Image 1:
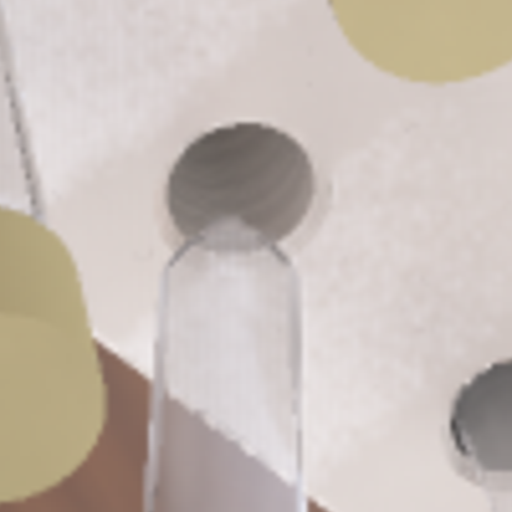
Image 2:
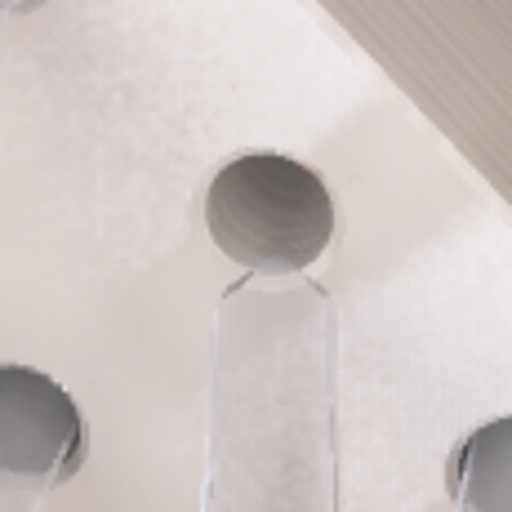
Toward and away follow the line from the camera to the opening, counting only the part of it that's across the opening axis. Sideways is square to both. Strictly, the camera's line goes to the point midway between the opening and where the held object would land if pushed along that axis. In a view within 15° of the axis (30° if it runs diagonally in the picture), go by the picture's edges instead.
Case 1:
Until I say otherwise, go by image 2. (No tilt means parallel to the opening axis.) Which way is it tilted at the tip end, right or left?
left
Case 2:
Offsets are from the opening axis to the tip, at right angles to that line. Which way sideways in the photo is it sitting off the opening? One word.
right
